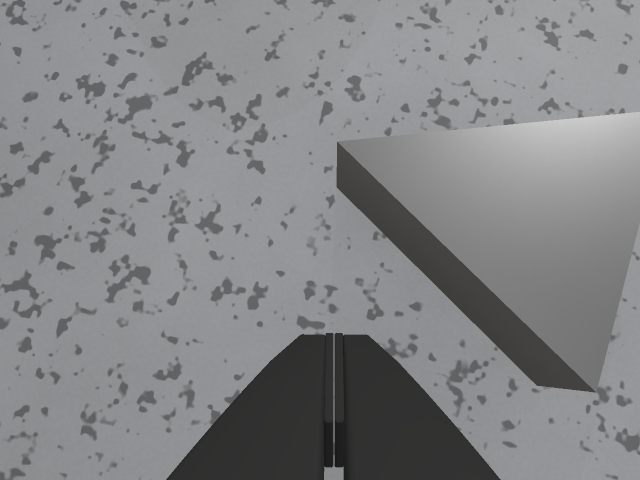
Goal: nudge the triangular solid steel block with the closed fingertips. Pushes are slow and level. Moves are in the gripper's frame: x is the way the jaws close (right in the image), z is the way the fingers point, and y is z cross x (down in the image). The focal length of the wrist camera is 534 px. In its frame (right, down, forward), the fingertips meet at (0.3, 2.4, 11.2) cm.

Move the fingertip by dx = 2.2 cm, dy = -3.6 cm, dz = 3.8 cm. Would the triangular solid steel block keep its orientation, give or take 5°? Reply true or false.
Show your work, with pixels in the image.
The push goes from (334, 355) to (430, 125).
In the image, it goes mostly up.
The center of mass is at (507, 226). Projected to the push's height, it's at (501, 230).
The push's line passes left of the center of mass.
Pushing up, left of the center of mass, turns it clockwise.
Answer: false
